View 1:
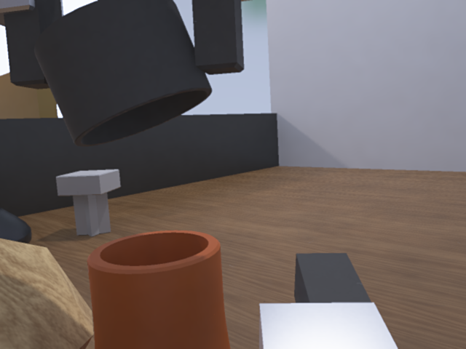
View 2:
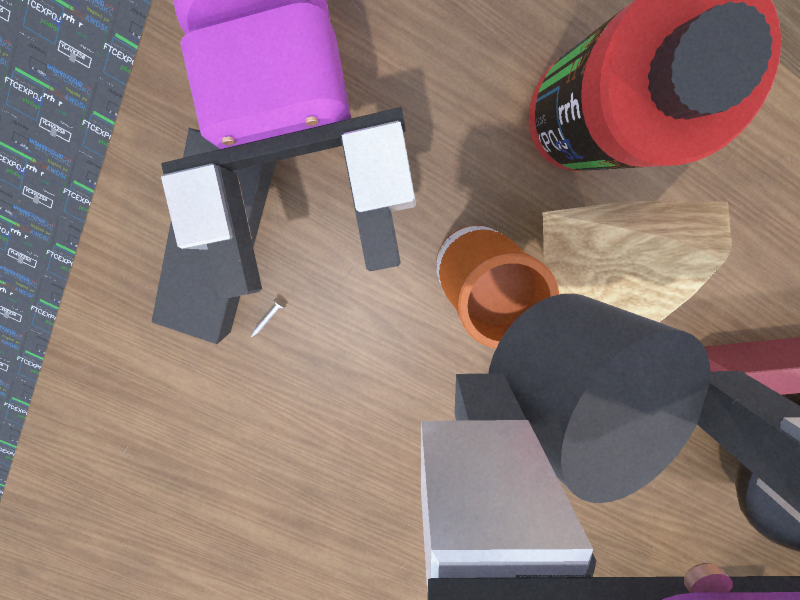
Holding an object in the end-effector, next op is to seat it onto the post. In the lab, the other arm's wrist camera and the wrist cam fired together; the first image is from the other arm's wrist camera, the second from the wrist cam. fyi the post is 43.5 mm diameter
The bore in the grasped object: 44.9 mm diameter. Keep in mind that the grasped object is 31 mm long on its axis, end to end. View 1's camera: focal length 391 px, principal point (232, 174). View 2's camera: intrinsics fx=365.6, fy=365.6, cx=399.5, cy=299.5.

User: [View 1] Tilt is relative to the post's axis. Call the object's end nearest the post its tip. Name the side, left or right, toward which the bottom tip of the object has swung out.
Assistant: right

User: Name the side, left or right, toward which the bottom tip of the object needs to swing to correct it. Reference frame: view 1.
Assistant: left

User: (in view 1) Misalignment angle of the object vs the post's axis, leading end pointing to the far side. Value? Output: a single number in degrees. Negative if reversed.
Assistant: -9

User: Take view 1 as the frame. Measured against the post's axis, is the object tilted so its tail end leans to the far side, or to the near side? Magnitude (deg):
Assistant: Far side, 9 degrees

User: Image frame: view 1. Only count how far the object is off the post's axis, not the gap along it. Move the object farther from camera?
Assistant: No

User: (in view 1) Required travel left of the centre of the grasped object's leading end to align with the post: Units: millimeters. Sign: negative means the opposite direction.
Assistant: 0.5

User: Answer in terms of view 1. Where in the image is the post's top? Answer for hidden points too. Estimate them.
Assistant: (155, 247)

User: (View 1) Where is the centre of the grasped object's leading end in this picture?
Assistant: (146, 118)

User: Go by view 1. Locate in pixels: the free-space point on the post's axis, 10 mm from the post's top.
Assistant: (153, 217)

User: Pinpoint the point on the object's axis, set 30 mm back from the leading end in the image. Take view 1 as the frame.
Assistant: (110, 36)

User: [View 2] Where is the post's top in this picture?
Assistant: (509, 304)

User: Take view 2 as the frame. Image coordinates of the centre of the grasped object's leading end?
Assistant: (551, 365)

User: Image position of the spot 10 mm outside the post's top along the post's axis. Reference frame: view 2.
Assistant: (516, 311)

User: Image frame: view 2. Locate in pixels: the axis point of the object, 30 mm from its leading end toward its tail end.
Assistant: (637, 419)

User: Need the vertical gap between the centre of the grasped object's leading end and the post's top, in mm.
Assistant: 43.0 mm

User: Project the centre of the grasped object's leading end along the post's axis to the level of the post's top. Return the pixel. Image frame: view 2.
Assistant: (513, 318)

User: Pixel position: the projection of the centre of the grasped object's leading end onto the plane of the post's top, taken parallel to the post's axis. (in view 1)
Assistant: (156, 241)

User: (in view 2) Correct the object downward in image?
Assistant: No

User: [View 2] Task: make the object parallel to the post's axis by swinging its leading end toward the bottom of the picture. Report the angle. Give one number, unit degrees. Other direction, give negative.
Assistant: 0

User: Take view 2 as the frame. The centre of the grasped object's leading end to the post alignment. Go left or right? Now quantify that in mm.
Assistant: Left, 2.4 mm
